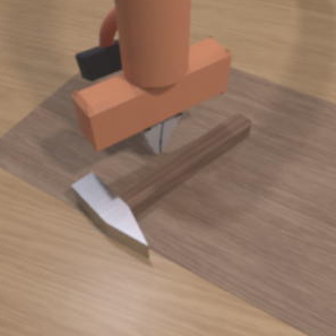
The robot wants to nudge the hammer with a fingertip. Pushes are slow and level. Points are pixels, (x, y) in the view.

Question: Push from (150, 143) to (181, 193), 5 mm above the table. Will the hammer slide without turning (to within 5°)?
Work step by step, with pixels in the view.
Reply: In the view, it goes mostly down.
The center of mass is at (117, 205). Projected to the push's height, it's at (118, 209).
The push's line passes right of the center of mass.
Pushing down, right of the center of mass, turns it clockwise.
Answer: No
